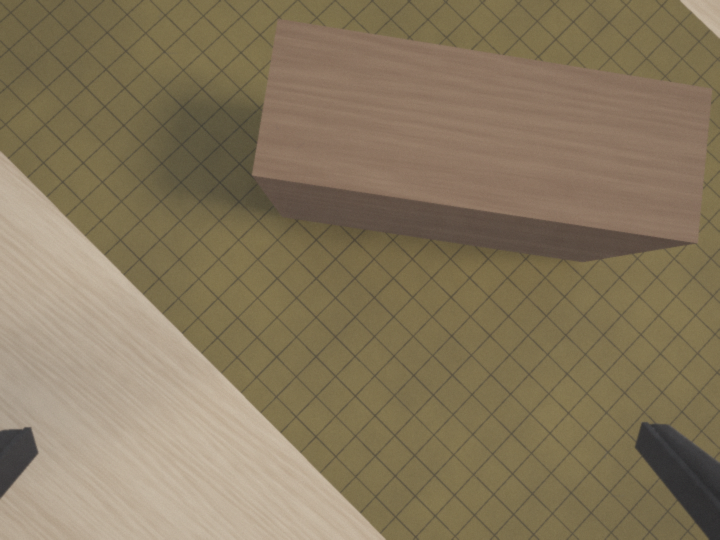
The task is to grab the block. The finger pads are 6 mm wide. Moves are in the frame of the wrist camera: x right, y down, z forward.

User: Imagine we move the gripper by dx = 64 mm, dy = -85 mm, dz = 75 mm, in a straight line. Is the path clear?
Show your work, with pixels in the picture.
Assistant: Path of the gripper's tip: (343, 436) to (539, 105)
Height above the table: 137 mm to 70 mm
After 121 mm, a finger hits the block at (691, 128).
Answer: No.
